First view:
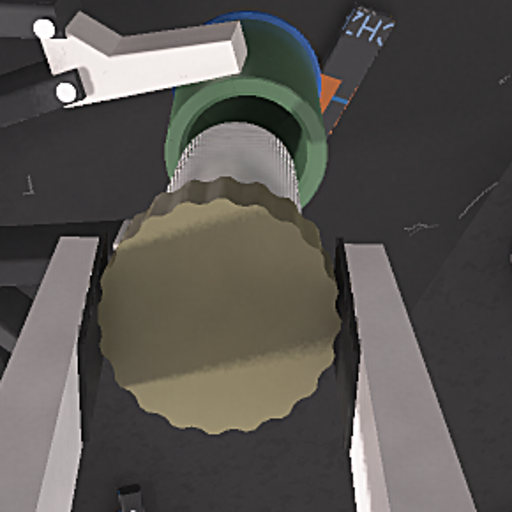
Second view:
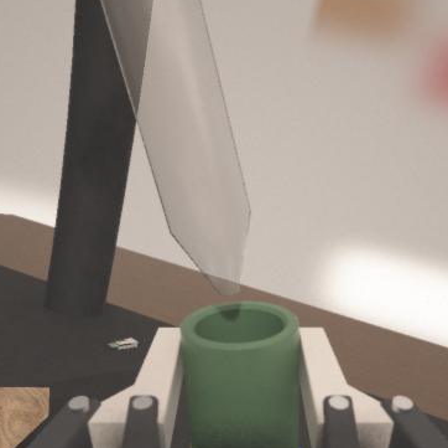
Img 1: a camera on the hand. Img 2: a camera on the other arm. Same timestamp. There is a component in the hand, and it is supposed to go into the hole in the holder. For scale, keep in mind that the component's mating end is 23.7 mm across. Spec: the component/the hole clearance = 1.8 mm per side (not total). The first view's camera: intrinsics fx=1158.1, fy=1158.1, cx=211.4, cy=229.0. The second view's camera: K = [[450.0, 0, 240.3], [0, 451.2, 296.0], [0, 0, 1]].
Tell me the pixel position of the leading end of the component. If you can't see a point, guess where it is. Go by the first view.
(238, 163)

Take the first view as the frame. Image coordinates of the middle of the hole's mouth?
(246, 155)

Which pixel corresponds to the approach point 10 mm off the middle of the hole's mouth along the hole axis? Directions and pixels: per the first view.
(246, 172)

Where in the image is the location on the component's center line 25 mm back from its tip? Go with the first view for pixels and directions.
(235, 185)

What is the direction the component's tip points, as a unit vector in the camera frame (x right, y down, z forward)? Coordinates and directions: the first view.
[0.04, -0.22, 0.97]

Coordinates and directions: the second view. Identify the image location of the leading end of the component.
(229, 292)

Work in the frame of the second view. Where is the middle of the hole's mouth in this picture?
(239, 321)

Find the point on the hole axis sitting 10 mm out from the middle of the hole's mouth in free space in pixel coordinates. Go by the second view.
(237, 290)

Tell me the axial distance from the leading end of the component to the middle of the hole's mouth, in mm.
10.0

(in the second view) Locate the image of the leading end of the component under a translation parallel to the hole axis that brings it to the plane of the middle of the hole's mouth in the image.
(231, 323)

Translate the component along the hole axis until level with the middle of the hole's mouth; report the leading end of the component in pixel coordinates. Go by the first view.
(238, 147)

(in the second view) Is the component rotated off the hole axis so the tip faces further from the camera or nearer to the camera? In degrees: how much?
2 degrees nearer

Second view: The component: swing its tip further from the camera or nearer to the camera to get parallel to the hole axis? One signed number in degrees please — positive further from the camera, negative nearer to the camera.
2

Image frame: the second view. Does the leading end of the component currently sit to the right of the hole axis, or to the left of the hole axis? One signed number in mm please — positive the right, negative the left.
-2.3

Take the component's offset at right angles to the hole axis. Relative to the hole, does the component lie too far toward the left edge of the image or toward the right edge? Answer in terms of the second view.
It lies too far toward the left edge.

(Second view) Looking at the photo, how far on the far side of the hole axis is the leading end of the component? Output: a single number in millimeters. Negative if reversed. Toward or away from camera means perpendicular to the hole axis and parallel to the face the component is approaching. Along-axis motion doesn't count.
-1.0

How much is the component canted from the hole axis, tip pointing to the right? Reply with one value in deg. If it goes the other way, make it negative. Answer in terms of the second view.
11

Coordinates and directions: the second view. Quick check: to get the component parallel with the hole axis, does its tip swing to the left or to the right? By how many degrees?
11 degrees left
